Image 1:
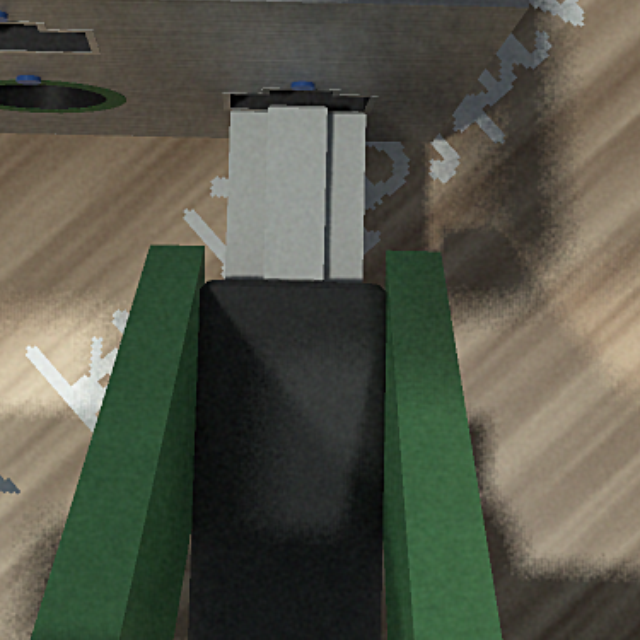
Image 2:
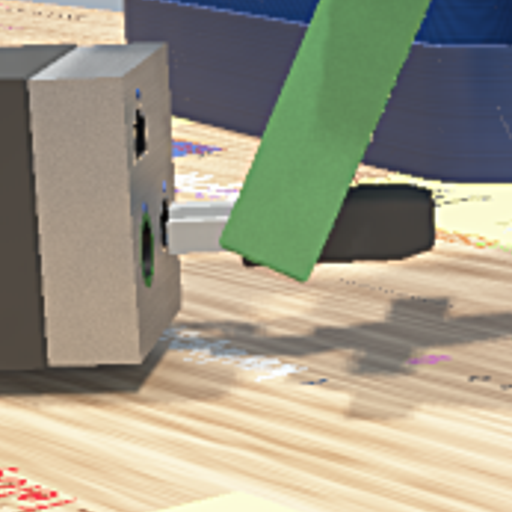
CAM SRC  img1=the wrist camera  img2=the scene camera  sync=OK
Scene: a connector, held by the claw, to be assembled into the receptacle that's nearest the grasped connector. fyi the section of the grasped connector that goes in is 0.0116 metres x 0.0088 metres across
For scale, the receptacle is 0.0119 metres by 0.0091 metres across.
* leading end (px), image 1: (298, 117)
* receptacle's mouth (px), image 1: (298, 102)
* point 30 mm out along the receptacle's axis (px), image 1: (293, 451)
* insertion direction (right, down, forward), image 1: [0.02, -0.99, 0.14]
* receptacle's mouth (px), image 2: (166, 227)
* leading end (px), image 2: (172, 231)
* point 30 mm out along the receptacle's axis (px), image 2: (312, 223)
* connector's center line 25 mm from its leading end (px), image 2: (293, 226)
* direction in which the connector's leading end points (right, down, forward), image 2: [-0.99, 0.04, 0.16]
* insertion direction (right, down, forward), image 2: [-0.99, 0.02, 0.15]
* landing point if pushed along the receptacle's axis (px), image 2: (166, 231)
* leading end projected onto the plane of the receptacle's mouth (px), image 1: (298, 104)
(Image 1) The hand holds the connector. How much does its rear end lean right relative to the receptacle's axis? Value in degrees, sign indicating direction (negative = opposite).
-0.6
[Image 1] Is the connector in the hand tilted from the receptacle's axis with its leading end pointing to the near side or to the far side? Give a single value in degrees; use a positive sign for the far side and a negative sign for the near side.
1.2
